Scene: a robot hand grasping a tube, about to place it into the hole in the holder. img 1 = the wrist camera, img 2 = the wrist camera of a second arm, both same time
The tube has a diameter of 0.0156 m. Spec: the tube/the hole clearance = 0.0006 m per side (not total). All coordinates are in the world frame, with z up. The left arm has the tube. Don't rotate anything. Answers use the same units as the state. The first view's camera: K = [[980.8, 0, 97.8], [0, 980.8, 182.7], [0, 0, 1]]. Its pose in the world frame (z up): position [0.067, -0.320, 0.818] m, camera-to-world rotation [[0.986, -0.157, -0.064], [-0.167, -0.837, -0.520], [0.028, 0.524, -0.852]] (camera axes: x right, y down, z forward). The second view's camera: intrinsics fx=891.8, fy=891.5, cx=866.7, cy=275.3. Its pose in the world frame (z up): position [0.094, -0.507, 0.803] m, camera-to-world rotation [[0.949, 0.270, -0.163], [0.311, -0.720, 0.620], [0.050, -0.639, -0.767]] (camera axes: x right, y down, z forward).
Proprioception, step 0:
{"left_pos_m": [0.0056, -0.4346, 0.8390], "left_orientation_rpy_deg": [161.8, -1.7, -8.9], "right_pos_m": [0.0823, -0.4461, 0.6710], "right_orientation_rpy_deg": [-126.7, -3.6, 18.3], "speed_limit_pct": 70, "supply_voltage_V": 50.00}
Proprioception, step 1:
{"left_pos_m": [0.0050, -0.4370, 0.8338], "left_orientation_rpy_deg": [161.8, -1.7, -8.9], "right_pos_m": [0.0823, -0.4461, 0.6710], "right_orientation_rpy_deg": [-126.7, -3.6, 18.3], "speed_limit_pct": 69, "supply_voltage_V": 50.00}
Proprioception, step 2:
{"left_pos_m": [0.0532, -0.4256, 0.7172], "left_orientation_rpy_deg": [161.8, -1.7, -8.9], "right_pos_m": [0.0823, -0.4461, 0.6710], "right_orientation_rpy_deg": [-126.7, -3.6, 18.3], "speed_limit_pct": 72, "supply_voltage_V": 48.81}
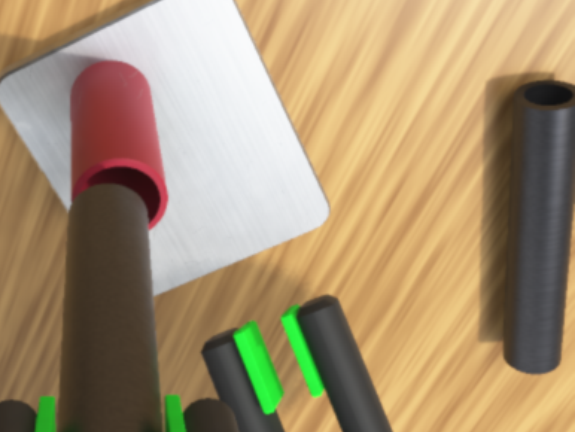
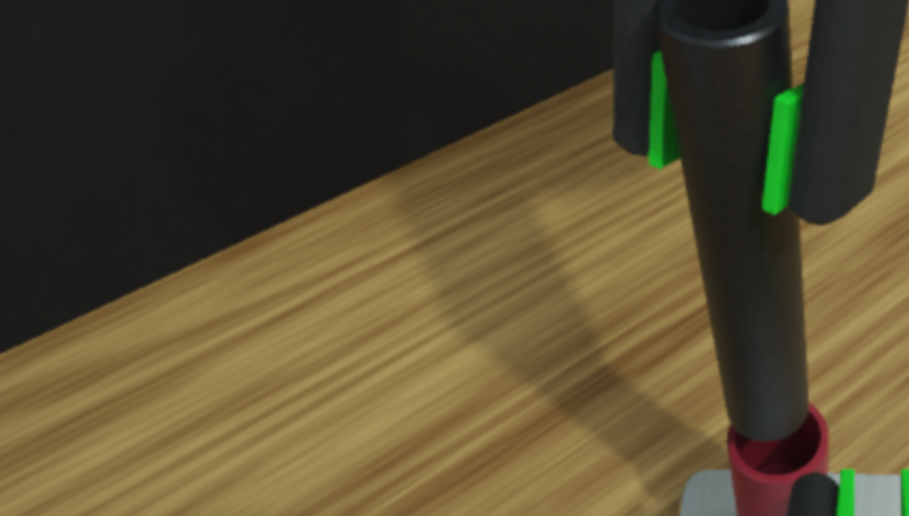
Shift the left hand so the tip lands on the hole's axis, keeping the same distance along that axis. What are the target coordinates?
[0.0557, -0.4272, 0.7172]
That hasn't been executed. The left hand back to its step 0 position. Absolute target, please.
[0.0056, -0.4346, 0.8390]
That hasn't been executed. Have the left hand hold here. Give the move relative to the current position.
[0.0000, 0.0000, 0.0000]
